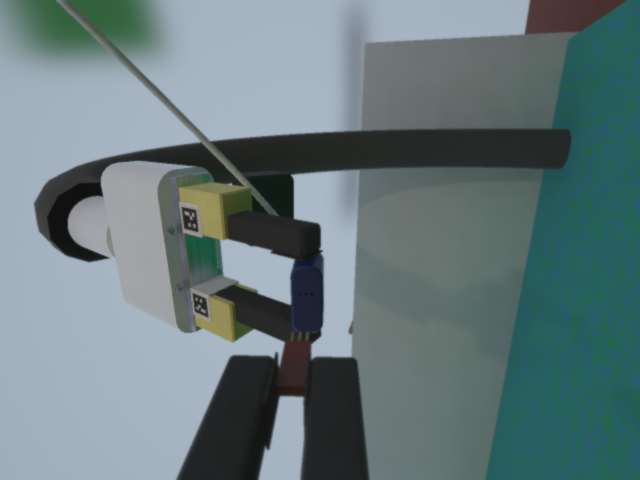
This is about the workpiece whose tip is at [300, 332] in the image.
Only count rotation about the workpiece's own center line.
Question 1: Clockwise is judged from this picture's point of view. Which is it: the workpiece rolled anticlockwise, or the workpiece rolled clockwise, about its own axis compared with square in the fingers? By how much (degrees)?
0 deg
